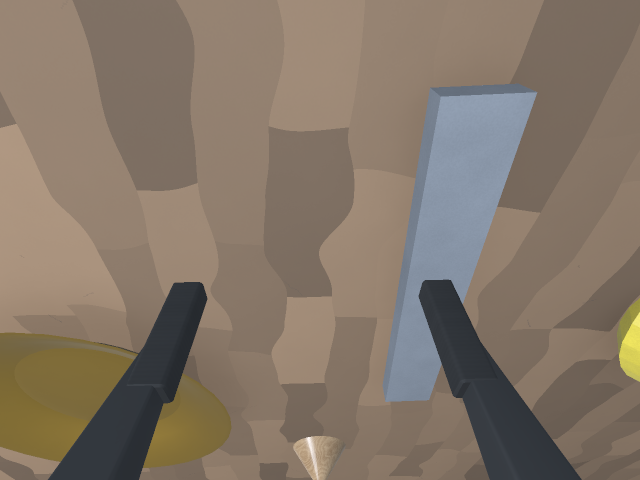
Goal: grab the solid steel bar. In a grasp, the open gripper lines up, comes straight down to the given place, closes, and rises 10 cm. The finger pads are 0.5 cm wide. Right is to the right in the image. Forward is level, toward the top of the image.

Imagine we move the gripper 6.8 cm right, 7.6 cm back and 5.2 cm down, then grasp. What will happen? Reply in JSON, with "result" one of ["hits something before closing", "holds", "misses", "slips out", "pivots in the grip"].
{"result": "misses"}

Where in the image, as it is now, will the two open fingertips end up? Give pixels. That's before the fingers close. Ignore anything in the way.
(380, 313) and (489, 312)

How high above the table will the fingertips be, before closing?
1.8 cm
